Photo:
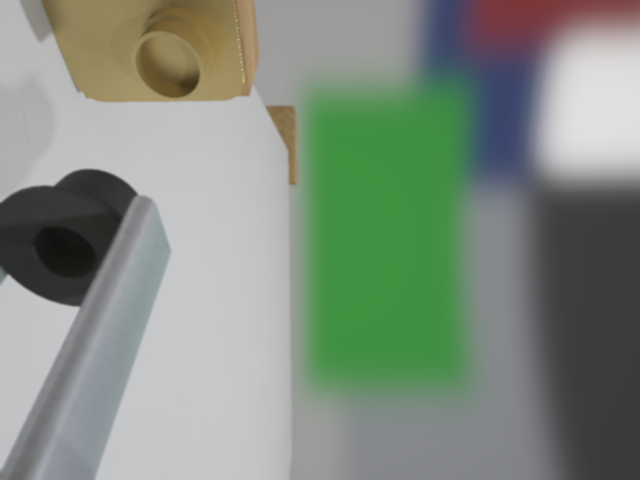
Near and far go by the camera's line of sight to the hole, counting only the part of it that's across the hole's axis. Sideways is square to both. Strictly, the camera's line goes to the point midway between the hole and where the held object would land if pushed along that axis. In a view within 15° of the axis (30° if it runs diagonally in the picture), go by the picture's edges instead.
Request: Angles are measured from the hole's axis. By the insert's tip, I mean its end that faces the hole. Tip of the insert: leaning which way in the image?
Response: Right

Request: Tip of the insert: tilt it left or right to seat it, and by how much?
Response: Left by 7°

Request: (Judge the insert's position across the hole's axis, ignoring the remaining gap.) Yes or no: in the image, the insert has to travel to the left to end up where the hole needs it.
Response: Yes

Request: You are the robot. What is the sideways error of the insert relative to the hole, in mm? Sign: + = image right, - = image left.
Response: +4 mm

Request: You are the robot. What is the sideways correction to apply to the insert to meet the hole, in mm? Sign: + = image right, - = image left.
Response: -4 mm

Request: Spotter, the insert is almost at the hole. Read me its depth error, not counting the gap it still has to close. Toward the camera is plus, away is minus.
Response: -4 mm

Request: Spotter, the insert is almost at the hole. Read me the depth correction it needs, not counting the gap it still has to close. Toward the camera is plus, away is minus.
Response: +4 mm

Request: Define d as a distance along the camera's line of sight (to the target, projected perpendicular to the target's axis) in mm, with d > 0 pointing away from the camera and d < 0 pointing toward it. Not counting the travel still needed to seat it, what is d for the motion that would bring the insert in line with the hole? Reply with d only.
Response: -4

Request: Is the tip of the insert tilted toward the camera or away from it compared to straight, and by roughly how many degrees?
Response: Away from the camera, 9°
